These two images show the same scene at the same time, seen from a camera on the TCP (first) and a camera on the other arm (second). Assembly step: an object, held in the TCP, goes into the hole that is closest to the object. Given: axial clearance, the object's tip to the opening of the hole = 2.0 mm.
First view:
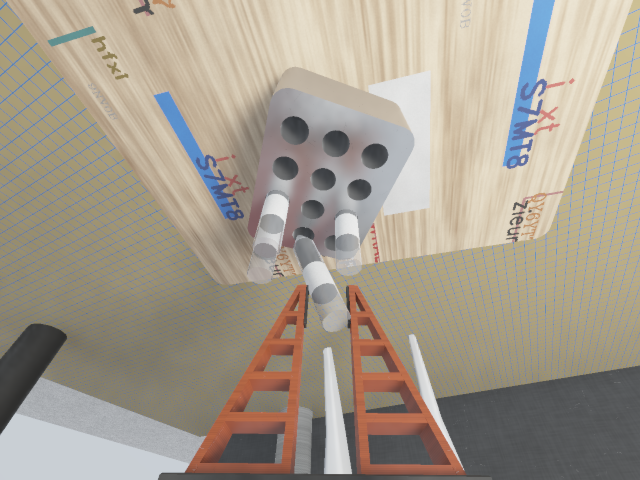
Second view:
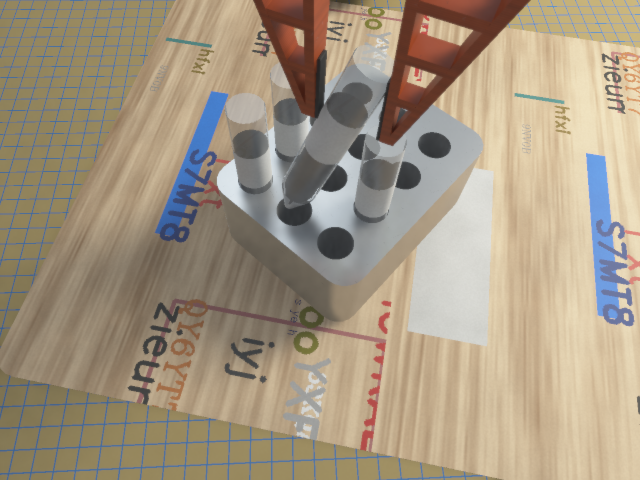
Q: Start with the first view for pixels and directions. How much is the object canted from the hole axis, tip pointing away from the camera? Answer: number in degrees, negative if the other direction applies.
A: 11
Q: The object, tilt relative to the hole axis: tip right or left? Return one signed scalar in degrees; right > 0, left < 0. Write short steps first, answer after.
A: Tip at [299, 237]
50 mm back along its center line: [320, 283]
If it were straight, that would be at [292, 296]
The difference has a component of 25.7 px right
At about 1.82 px/mm, that's 25.7 / 1.82 = 14.1 mm
Its back end leans asin(14.1 / 50) = 16° that way, so its tip points left
So: -16
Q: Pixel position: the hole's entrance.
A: [303, 235]
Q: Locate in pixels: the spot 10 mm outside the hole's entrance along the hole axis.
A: [302, 245]
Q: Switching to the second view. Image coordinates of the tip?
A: [288, 205]
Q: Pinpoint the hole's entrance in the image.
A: [294, 210]
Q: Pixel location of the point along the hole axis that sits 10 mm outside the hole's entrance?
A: [293, 196]
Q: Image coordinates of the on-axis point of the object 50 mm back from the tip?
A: [337, 126]
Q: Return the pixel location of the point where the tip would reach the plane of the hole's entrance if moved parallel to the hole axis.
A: [288, 207]
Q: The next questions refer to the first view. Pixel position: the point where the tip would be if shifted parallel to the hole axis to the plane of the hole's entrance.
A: [299, 235]
